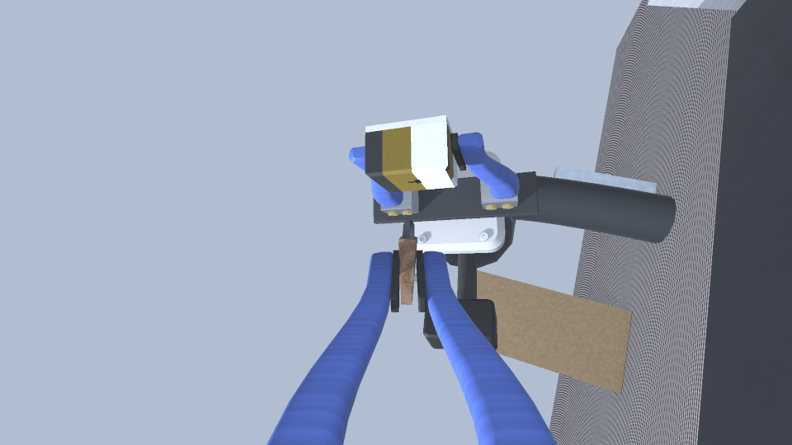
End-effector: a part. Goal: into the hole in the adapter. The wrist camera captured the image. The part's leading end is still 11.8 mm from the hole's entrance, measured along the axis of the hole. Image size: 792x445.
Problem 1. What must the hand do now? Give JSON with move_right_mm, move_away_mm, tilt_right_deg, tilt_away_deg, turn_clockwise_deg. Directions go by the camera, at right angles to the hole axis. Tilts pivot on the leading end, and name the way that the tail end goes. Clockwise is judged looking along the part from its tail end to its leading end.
{"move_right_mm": 2.1, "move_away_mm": -4.0, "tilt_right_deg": 2, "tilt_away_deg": -14, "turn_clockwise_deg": -9}
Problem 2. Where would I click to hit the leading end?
[408, 220]
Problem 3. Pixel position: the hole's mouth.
[414, 181]
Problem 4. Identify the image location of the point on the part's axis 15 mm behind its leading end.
[407, 265]
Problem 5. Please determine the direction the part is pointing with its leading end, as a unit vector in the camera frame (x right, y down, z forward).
[0.02, -1.00, -0.08]
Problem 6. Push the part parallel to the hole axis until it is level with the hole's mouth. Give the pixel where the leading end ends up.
[408, 185]
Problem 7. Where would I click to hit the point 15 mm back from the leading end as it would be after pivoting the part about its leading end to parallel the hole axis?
[409, 266]
